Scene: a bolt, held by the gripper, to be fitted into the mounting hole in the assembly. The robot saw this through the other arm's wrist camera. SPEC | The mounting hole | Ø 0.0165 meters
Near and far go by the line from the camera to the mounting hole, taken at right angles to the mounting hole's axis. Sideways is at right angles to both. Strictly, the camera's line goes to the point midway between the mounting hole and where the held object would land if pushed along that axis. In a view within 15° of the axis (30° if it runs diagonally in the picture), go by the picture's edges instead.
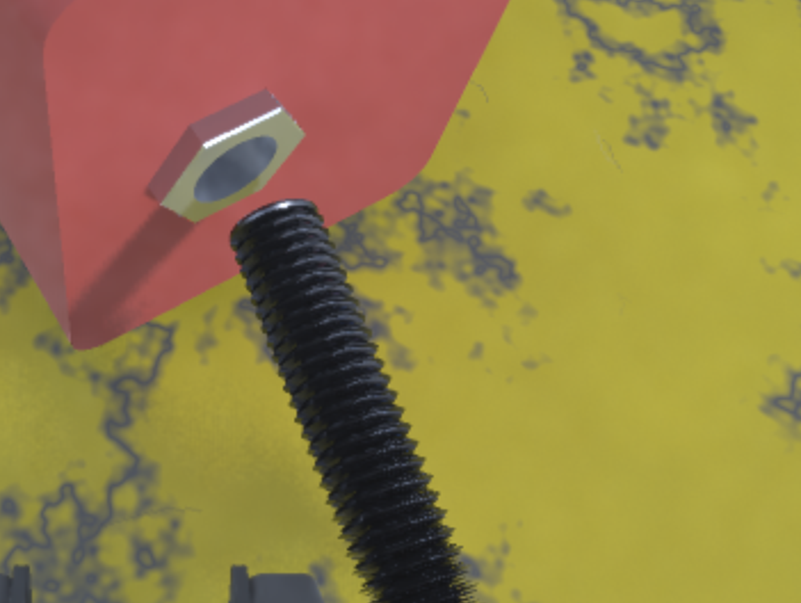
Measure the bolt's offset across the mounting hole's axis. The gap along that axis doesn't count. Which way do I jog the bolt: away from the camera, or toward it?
toward
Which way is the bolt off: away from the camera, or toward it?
away
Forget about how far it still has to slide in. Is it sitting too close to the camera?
No
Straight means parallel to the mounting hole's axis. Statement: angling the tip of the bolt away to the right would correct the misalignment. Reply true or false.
false
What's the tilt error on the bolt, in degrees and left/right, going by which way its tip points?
13° right
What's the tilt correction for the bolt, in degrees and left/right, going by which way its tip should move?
13° left
